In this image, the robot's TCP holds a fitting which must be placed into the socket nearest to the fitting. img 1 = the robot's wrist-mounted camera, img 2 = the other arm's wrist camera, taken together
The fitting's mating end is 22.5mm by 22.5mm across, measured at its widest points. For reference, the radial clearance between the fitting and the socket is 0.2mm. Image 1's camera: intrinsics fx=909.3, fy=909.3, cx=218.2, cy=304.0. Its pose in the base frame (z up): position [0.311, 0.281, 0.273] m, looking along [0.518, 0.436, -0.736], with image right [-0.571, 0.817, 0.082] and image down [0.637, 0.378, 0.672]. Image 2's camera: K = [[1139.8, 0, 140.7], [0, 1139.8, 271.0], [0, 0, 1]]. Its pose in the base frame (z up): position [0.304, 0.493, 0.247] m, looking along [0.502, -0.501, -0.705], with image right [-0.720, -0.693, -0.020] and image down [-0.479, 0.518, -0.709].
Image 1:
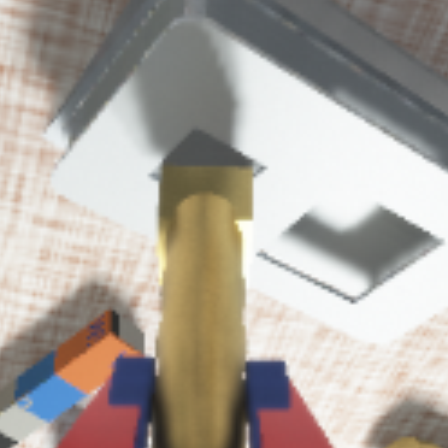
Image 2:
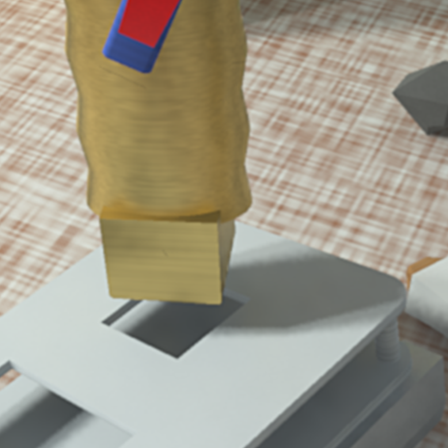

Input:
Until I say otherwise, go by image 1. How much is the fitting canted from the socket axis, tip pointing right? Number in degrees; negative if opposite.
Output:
-2
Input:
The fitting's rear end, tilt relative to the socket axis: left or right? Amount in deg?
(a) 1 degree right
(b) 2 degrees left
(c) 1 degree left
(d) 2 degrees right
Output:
d
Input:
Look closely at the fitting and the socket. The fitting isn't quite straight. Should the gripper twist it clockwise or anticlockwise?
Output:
clockwise
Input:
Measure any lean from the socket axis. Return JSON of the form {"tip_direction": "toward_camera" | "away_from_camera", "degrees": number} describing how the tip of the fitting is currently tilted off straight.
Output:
{"tip_direction": "away_from_camera", "degrees": 7}
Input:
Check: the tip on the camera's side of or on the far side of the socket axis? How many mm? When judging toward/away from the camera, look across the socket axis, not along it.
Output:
camera's side, 2.1 mm
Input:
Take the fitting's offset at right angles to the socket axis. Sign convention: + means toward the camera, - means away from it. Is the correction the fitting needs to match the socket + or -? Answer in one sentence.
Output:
The correction is -.
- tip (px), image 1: [206, 199]
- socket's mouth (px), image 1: [206, 171]
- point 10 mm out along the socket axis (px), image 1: [204, 199]
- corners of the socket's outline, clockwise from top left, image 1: [194, 126], [267, 167], [217, 212], [147, 176]
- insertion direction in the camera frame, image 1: [0.06, -0.81, 0.59]
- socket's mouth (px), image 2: [175, 310]
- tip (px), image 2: [174, 267]
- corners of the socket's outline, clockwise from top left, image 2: [100, 322], [173, 266], [251, 298], [177, 359]
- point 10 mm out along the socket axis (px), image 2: [166, 272]
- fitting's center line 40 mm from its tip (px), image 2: [159, 98]
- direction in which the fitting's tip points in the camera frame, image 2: [0.09, 0.78, 0.63]
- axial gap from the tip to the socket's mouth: 11.7 mm
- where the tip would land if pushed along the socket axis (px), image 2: [184, 312]
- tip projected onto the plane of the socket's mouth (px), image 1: [209, 166]
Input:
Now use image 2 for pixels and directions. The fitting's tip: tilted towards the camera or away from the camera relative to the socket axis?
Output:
away
